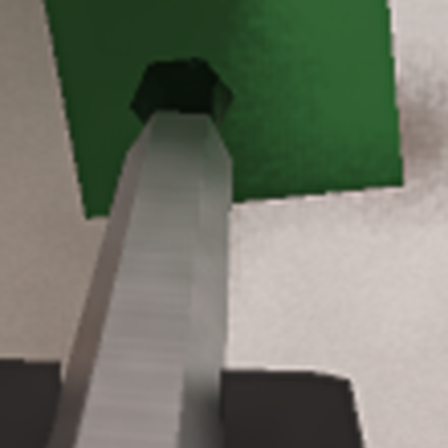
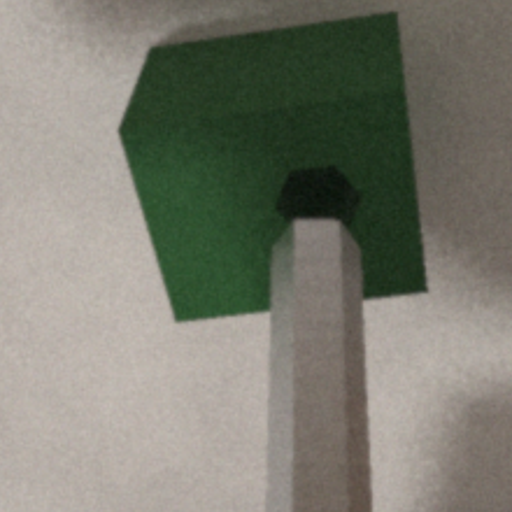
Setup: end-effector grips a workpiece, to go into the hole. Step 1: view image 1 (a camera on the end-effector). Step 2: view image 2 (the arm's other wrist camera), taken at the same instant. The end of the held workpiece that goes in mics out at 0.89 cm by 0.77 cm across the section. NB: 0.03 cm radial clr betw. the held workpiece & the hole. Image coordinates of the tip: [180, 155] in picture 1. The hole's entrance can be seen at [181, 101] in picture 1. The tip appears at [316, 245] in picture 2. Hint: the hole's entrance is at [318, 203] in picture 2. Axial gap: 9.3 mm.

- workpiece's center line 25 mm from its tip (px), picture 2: [318, 448]
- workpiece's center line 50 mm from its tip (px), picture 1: [135, 441]
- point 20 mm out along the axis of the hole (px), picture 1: [176, 220]
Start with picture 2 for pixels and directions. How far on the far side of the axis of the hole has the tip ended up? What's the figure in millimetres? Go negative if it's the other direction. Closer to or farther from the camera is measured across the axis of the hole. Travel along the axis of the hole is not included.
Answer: -0.3
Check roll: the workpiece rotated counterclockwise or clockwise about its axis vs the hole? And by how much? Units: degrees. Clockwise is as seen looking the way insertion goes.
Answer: clockwise, 11°
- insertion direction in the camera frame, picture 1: [0.03, -0.42, 0.91]
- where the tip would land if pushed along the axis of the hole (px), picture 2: [318, 200]
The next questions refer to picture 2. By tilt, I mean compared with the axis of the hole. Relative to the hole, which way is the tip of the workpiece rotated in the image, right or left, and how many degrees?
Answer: Left, 2 degrees
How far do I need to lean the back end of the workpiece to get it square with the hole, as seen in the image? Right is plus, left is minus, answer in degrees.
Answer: -2°
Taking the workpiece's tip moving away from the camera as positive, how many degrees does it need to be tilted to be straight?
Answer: 13°
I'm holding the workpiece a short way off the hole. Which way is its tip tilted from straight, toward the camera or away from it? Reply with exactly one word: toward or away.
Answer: toward
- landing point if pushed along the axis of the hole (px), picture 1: [182, 104]
